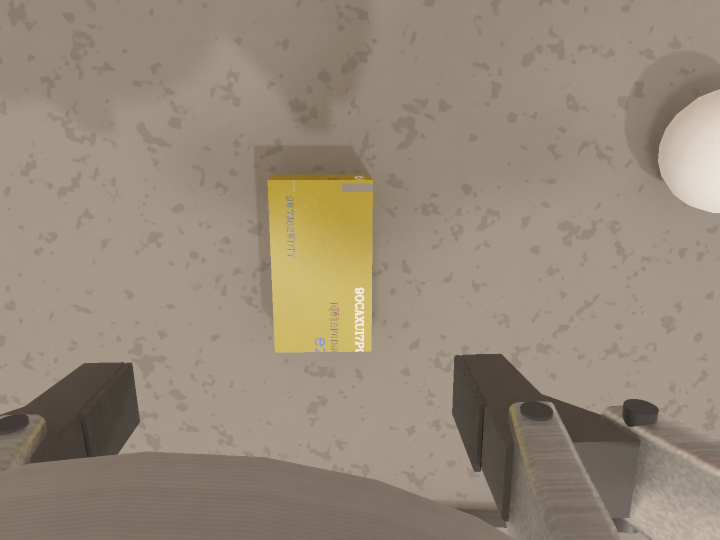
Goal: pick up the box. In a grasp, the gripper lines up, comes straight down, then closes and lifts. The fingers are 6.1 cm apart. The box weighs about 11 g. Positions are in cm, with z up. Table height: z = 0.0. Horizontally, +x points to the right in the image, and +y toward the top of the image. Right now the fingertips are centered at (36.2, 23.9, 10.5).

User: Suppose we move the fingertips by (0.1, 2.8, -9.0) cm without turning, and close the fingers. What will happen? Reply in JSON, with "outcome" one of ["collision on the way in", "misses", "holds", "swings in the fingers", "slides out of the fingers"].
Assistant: {"outcome": "holds"}

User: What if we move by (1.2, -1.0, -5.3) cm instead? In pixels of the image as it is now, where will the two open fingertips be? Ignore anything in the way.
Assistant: (248, 336) and (454, 331)

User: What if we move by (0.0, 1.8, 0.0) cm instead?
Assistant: (125, 302) and (457, 295)

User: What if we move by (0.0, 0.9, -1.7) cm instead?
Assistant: (161, 316) and (439, 310)

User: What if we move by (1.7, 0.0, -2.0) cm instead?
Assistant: (244, 348) and (508, 342)

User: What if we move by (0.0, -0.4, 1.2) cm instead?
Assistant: (112, 449) and (465, 440)
